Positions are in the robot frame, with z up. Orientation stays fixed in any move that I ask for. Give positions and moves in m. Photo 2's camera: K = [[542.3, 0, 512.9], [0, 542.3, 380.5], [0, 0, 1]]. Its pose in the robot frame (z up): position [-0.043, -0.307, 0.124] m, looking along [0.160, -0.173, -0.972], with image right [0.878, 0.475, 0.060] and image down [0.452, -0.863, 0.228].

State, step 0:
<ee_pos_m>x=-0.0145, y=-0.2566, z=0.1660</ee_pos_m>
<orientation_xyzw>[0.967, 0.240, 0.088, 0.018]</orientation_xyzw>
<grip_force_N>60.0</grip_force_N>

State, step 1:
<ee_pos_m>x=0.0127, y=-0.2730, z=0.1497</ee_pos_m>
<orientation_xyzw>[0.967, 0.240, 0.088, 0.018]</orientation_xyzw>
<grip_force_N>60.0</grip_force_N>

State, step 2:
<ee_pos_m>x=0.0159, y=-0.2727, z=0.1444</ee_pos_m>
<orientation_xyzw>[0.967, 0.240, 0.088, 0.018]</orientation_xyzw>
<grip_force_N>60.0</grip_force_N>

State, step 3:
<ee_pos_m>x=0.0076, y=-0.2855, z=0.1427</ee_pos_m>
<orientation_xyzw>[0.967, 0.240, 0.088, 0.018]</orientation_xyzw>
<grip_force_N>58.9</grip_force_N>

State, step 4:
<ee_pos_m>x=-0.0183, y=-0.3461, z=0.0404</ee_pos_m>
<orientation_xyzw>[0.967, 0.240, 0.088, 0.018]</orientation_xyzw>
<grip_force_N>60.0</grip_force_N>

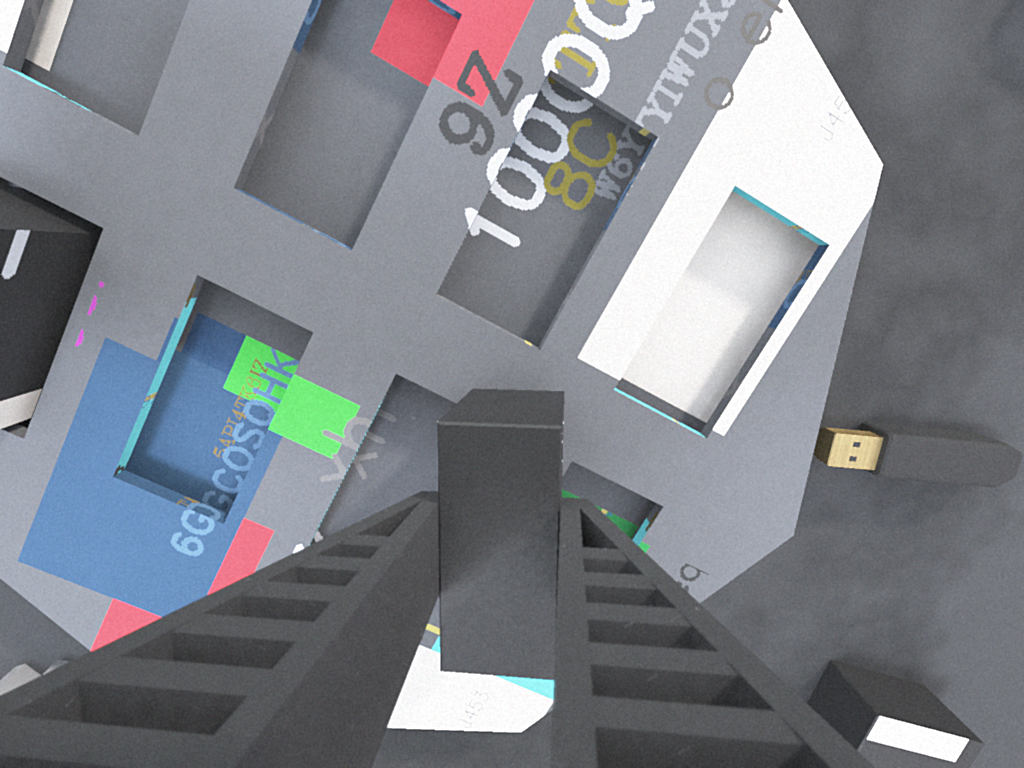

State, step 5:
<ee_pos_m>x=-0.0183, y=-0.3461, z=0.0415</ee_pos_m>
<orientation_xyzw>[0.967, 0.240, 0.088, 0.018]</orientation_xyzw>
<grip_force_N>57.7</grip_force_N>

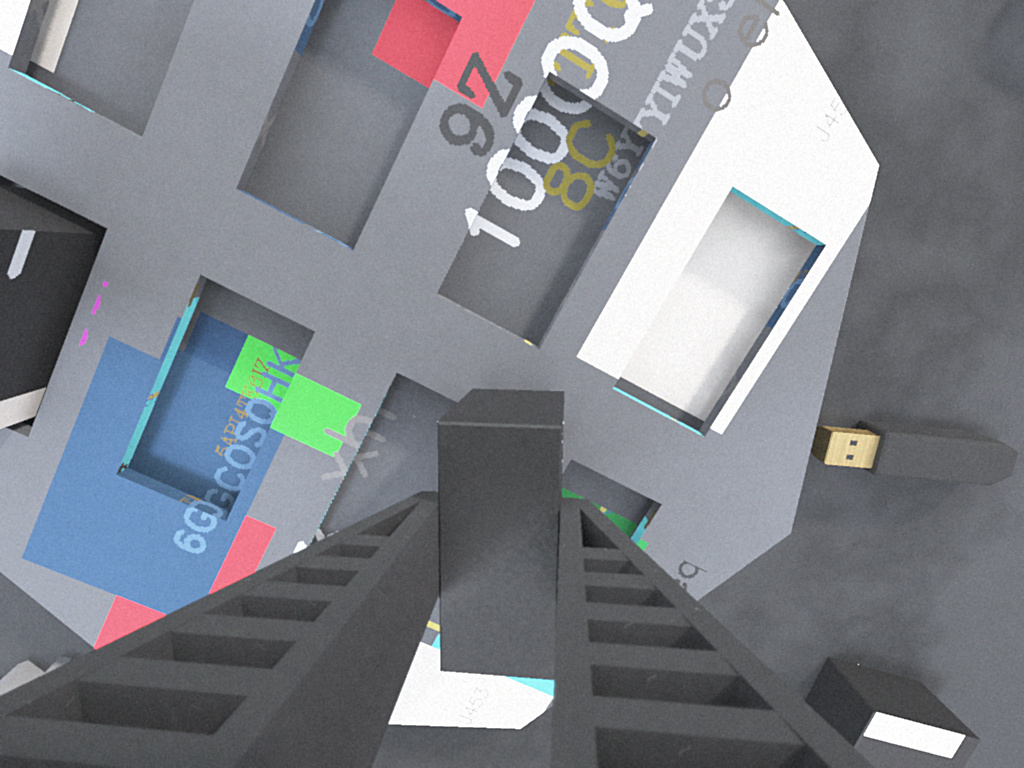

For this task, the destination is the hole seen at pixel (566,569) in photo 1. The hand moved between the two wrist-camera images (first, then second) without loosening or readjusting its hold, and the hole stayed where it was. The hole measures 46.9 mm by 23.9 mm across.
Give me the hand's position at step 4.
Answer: x=-0.0183, y=-0.3461, z=0.0404

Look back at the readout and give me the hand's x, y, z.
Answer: x=-0.0183, y=-0.3461, z=0.0415

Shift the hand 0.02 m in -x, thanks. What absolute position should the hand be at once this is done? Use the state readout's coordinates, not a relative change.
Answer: x=-0.0383, y=-0.3461, z=0.0415
